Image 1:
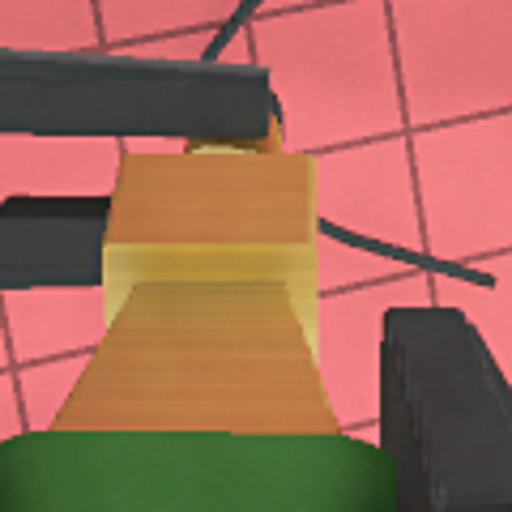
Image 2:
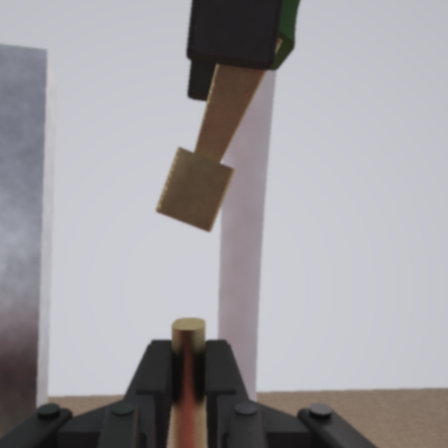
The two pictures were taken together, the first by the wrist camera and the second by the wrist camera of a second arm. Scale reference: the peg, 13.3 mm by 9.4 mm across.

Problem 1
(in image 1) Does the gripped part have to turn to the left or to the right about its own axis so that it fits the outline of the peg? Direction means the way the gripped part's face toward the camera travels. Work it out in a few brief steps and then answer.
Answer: Across its leading end, its midline runs from x=122, y=219 to x=317, y=220
Matched to the peg, that would run from x=123, y=204 to x=315, y=234
So it's rolled about 10° to the left
Answer: right
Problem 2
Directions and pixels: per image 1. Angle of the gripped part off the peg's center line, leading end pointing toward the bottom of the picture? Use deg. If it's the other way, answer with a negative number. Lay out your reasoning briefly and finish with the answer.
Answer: Leading end at x=219, y=219
30 mm back along its center line: x=203, y=401
If it were straight, that would be at x=213, y=281
The difference has a component of 126.2 px toward the bottom of the picture
At about 11.79 px/mm, that's 126.2 / 11.79 = 10.7 mm
Its tail end leans asin(10.7 / 30) = 21° that way, so its leading end points toward the top of the picture
Answer: -21
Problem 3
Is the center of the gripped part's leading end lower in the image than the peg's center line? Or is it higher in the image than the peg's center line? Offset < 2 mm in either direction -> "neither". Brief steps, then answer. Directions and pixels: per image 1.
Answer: Leading end at x=219, y=219, peg at x=230, y=188
Gap along the axis ≈ 30.0 mm
Pushed straight on, it lands at x=224, y=176
Its miss has a component of 12.4 px toward the top of the picture
Scale that way ≈ 8.51 px/mm
Offset = 12.4 / 8.51 = 1.5 mm
Answer: neither
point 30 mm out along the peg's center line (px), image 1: x=227, y=234
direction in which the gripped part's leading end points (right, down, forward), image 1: [0.05, -0.46, 0.89]
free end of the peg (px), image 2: x=188, y=323
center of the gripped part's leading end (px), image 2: x=183, y=219
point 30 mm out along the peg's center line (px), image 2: x=188, y=219
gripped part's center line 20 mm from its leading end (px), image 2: x=210, y=148
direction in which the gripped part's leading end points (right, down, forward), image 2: [-0.36, 0.91, 0.21]
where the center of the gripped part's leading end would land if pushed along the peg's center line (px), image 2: x=183, y=324
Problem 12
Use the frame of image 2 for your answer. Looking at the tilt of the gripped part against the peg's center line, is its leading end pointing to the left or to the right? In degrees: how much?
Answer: 21 degrees left
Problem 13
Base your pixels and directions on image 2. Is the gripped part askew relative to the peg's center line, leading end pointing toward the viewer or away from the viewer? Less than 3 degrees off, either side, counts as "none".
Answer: none
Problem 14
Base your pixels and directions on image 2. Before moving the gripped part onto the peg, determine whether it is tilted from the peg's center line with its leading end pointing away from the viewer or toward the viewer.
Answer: away
